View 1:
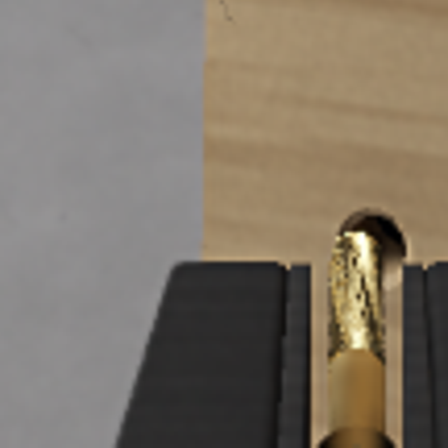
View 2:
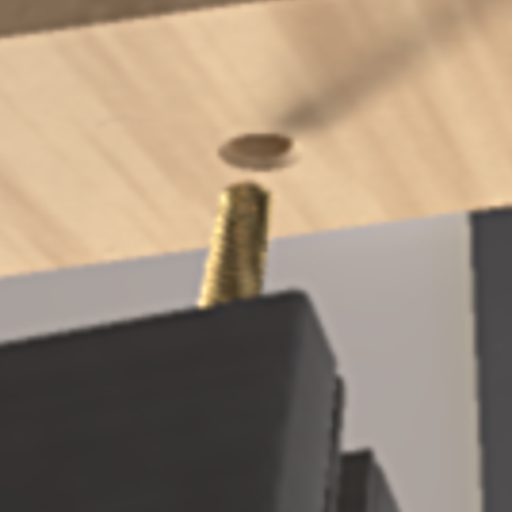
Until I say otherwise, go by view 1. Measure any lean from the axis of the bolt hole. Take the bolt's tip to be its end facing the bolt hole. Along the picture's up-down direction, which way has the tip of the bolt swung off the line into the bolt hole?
Upward
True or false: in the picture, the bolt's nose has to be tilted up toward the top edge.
False
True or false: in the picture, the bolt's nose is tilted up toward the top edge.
True
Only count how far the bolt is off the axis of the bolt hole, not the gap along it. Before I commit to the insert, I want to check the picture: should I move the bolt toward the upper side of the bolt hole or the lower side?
Move it toward the lower side in the picture.
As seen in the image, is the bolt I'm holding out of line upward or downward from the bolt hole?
upward
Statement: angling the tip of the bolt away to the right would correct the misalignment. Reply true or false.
true
